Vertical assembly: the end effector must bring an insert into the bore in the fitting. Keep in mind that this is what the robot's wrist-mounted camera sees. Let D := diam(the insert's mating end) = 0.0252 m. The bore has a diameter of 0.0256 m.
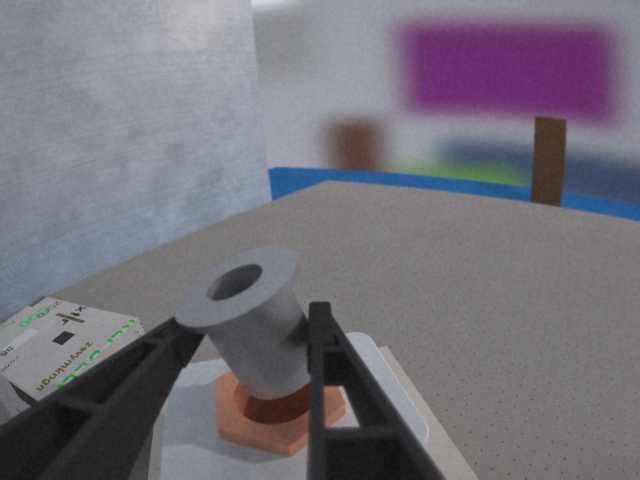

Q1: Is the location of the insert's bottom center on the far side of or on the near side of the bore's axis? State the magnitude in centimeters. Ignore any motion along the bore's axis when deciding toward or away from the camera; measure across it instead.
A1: far side, 0.11 cm
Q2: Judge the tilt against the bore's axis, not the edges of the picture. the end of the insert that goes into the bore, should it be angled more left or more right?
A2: left
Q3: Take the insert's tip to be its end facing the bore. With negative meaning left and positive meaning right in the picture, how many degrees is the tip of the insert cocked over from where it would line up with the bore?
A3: 15.0°
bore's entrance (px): (275, 391)
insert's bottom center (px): (280, 365)
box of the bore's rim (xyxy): [233, 364, 317, 424]
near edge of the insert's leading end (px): (287, 395)
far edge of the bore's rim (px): (270, 365)
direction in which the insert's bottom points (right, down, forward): [0.34, 0.86, 0.39]
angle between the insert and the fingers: 79.8 degrees
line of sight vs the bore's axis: 44.8 degrees
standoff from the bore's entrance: 0.91 cm
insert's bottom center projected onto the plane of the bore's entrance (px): (285, 387)
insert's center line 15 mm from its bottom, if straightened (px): (272, 323)
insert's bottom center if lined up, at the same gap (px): (270, 370)
